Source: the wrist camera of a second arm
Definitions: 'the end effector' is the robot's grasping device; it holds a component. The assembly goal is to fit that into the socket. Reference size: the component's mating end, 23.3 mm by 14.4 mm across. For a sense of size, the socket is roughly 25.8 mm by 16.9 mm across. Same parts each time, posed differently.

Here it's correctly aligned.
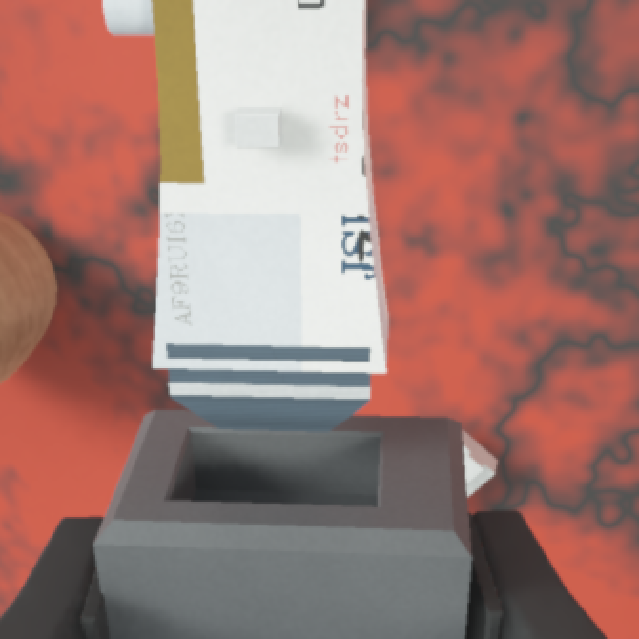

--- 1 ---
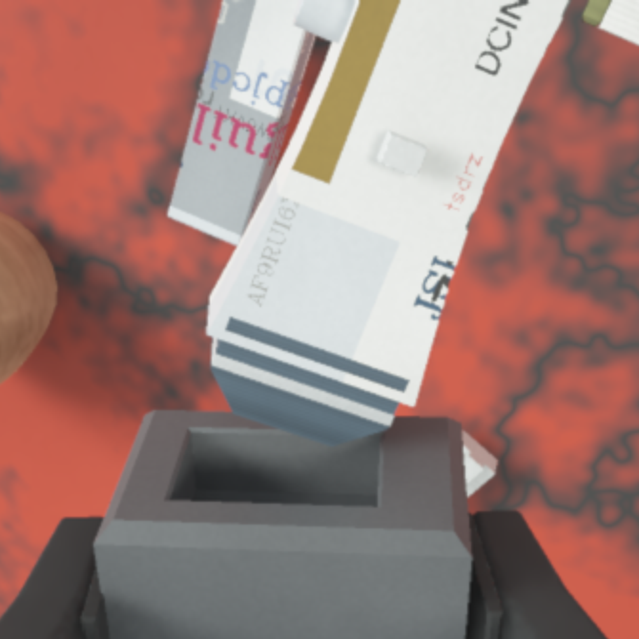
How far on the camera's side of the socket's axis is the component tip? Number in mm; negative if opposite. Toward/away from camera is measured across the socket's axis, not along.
-5.1

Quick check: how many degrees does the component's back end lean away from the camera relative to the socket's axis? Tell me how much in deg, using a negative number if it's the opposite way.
6

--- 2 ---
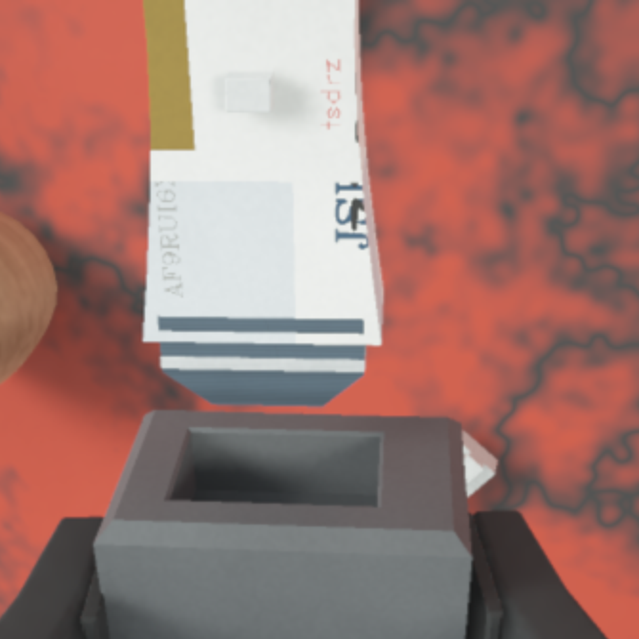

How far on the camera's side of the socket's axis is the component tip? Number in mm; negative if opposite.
-0.1

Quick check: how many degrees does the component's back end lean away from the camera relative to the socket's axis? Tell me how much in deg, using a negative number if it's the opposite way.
0
